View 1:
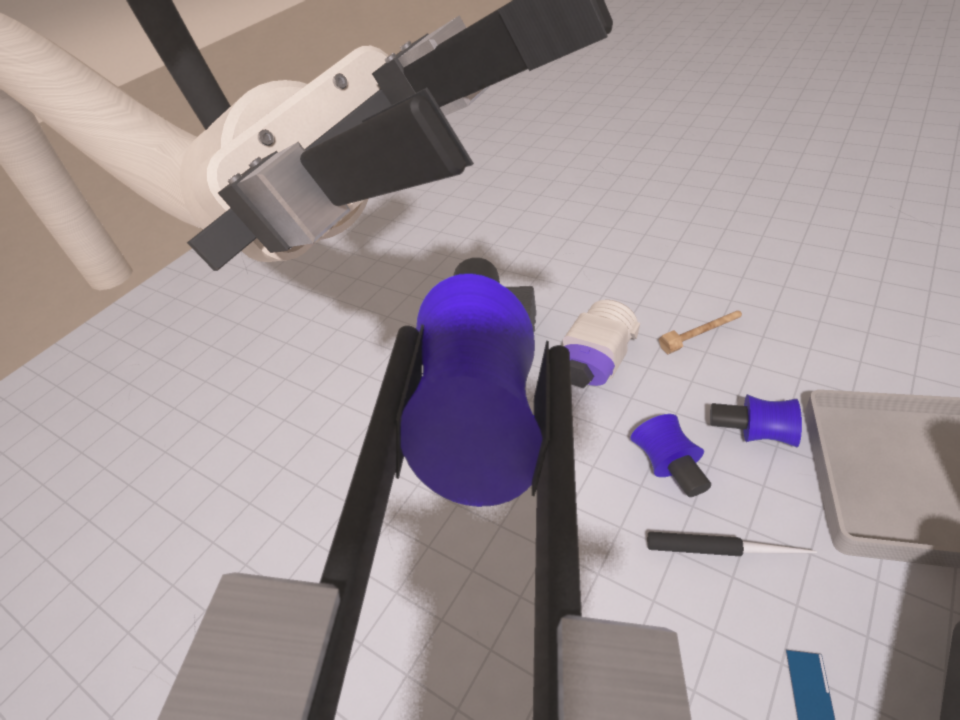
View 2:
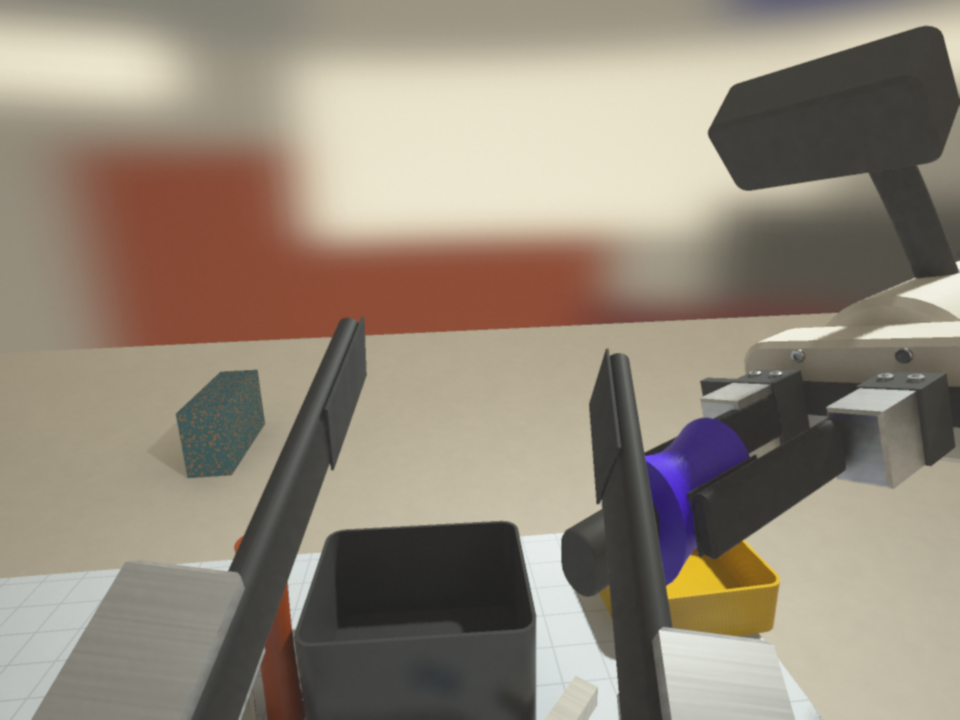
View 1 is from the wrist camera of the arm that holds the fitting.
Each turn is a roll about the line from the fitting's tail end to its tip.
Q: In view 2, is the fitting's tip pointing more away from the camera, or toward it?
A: Toward

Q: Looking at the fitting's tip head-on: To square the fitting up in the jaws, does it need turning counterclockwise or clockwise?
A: Counterclockwise

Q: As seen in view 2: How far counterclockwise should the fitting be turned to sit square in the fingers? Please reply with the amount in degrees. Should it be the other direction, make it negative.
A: 15

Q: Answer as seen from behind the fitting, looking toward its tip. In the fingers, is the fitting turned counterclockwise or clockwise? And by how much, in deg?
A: Counterclockwise, 15°

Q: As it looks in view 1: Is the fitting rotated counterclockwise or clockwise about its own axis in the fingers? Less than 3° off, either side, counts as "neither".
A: Counterclockwise
